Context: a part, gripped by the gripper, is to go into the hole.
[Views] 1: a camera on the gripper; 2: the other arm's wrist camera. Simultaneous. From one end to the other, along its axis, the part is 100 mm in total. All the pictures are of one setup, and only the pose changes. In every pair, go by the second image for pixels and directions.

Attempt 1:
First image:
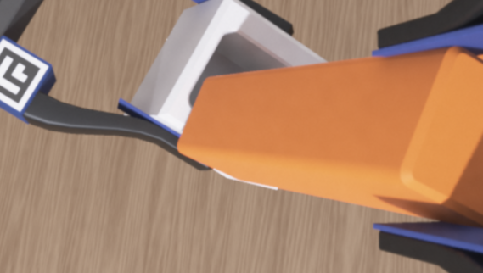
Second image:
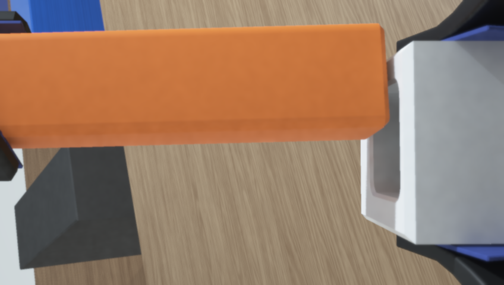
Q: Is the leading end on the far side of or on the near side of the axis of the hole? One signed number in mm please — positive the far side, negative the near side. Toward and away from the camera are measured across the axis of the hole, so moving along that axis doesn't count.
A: 1.8
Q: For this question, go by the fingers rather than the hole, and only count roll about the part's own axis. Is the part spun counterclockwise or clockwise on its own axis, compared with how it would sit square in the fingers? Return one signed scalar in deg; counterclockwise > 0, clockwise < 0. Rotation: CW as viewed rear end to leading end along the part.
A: -24
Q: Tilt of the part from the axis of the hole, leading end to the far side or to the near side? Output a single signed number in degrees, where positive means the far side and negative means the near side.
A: -1

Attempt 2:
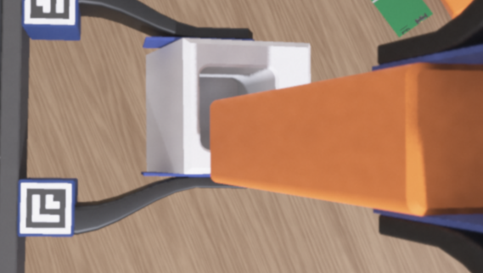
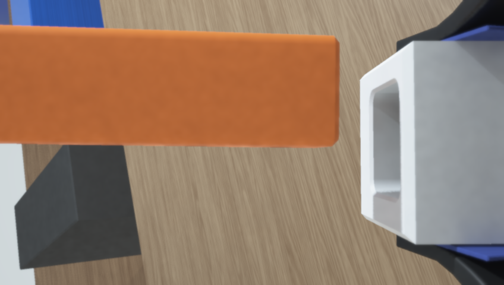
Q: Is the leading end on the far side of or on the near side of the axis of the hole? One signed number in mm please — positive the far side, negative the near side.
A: -2.7
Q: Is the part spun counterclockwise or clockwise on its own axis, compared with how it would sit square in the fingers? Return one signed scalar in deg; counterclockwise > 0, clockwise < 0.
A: 0
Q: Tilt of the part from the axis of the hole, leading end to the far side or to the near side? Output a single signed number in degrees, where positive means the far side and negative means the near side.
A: 4

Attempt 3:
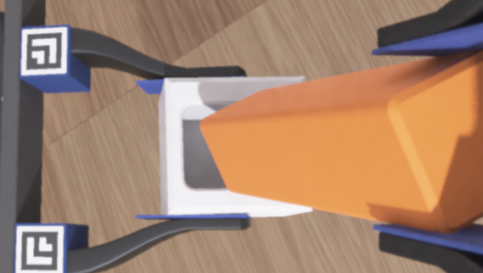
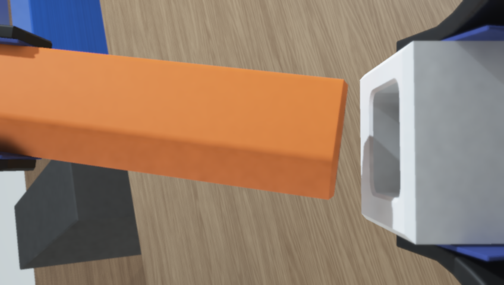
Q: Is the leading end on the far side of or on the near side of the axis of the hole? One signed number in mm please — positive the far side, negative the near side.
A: 5.1
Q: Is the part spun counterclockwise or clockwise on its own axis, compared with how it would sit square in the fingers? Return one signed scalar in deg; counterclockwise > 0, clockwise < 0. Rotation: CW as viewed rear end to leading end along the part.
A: 25
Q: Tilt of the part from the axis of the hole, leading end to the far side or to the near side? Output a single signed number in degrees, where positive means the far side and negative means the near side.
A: -11

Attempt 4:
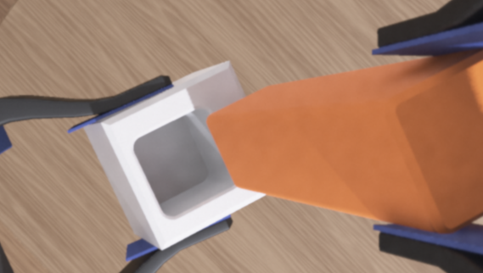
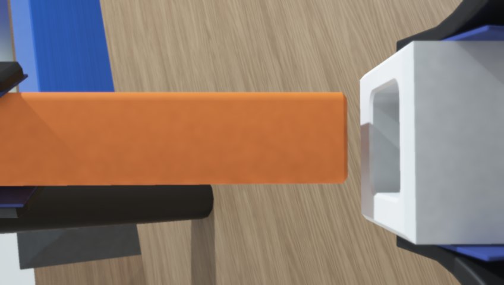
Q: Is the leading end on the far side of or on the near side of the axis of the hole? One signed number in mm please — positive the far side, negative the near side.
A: 19.6
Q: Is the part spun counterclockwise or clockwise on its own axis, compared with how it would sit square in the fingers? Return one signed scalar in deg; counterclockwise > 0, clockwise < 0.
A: 26
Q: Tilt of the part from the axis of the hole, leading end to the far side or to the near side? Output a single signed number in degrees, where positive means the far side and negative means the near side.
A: 2

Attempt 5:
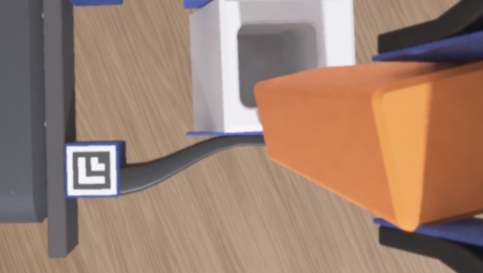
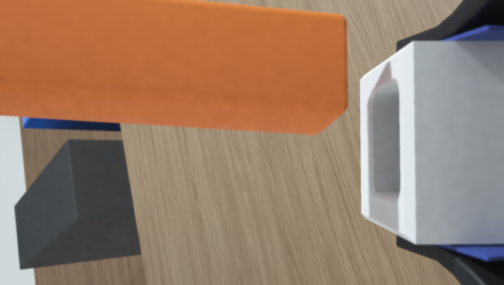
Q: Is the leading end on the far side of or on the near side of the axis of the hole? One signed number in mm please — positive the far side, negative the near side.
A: 2.6
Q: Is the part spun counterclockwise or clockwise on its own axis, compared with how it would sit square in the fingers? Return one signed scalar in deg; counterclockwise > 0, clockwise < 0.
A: 13
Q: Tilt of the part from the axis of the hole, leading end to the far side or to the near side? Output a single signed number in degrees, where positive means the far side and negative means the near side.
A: 8

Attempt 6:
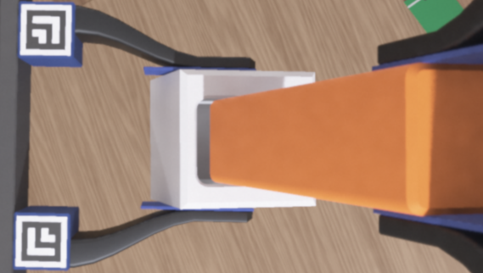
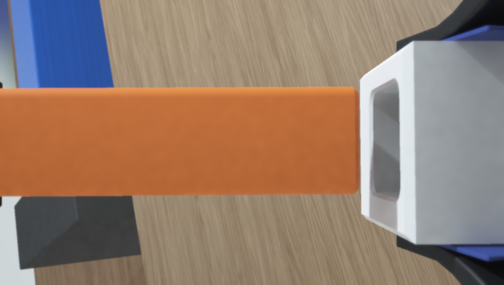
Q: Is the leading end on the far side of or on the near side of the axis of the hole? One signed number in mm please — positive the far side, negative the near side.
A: 0.0
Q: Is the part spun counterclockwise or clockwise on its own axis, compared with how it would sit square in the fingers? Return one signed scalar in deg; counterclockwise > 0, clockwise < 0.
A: 0
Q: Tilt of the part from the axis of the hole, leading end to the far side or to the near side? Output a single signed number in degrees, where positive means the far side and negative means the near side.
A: 0
